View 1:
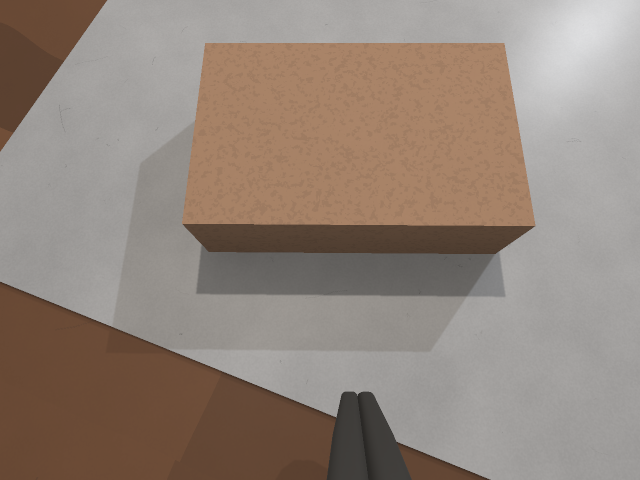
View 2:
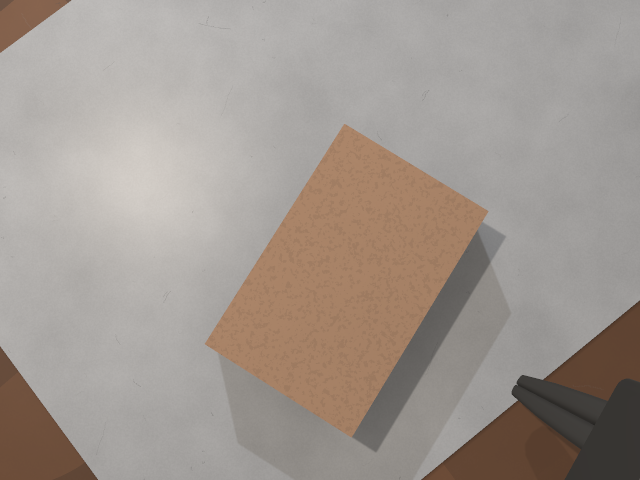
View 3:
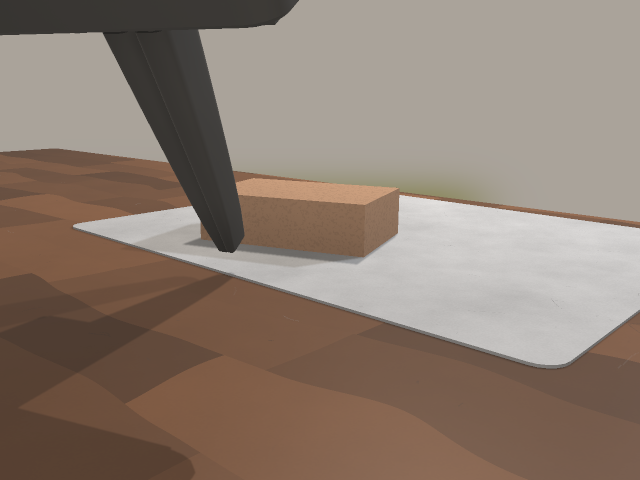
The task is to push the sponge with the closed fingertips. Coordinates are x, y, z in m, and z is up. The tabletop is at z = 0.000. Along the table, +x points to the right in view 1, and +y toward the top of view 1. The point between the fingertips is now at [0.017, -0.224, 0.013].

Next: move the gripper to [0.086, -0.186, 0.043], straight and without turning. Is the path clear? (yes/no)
yes

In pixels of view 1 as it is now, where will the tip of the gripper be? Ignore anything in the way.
[625, 263]

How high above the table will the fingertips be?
0.043 m

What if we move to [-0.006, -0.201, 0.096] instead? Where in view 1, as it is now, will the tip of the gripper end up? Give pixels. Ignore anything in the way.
[222, 273]
